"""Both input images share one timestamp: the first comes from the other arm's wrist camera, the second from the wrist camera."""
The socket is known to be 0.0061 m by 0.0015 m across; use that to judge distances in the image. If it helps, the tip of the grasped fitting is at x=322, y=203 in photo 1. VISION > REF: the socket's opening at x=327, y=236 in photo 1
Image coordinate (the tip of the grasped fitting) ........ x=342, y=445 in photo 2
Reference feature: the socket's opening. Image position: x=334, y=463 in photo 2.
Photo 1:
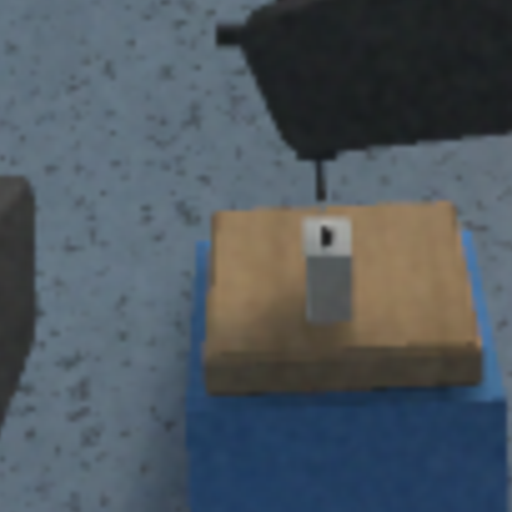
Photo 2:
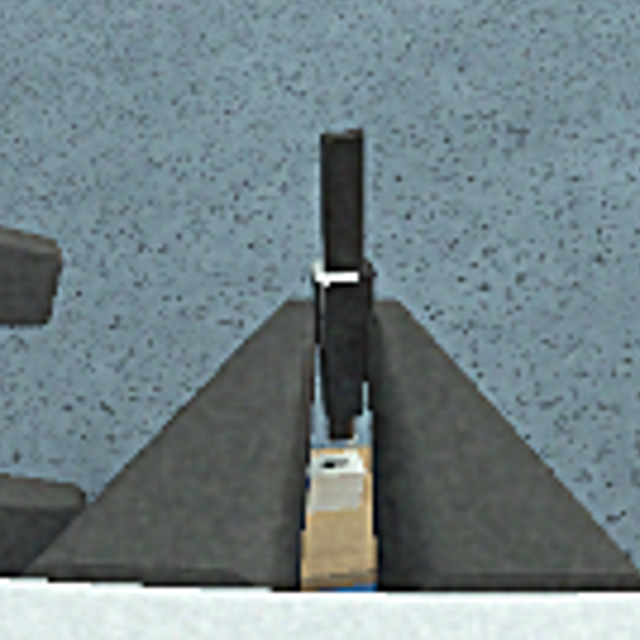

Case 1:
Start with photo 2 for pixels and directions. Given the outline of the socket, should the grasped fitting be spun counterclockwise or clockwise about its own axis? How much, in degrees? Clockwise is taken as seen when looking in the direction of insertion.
Unclear from this view: probably between 18° clockwise and 22° counterclockwise. A closer look or another angle would help.
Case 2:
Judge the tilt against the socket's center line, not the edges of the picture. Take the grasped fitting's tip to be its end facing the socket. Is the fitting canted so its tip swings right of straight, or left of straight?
Right
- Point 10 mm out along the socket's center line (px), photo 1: x=324, y=156
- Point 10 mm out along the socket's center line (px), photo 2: x=341, y=418
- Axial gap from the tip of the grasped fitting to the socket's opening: 0.0037 m
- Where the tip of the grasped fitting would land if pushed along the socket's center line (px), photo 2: x=339, y=461
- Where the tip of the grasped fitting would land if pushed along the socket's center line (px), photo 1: x=323, y=232
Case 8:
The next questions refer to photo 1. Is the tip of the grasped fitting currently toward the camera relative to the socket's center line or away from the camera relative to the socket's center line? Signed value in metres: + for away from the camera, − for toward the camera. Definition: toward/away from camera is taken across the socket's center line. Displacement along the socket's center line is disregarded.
0.0011
